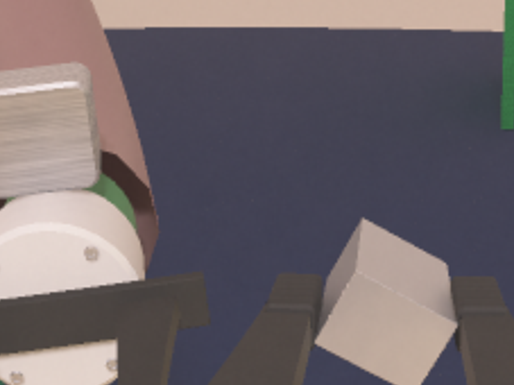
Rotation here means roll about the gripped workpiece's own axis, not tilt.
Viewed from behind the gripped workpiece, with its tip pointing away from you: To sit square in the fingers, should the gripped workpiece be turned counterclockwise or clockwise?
counterclockwise
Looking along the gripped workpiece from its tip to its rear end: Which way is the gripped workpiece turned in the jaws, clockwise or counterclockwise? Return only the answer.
counterclockwise
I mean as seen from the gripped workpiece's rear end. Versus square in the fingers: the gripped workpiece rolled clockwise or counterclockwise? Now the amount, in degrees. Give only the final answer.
clockwise, 29°
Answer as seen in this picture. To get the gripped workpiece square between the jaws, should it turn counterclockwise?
yes
